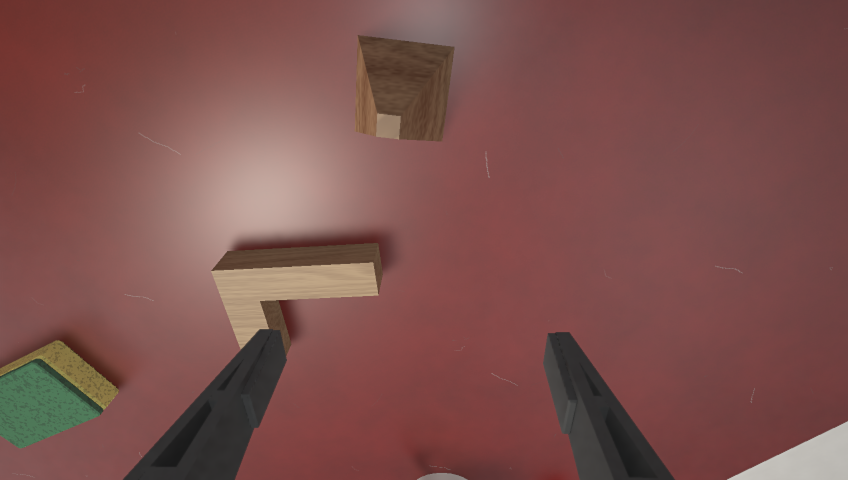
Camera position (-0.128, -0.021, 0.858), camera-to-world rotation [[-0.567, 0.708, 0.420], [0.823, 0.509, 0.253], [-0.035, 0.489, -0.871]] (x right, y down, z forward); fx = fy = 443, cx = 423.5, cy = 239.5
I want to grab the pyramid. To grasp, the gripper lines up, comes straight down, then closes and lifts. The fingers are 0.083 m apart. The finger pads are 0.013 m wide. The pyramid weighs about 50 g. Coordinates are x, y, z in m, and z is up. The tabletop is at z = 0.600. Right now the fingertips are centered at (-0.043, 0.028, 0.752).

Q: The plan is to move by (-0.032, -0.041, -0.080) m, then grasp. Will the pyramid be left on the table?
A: No.
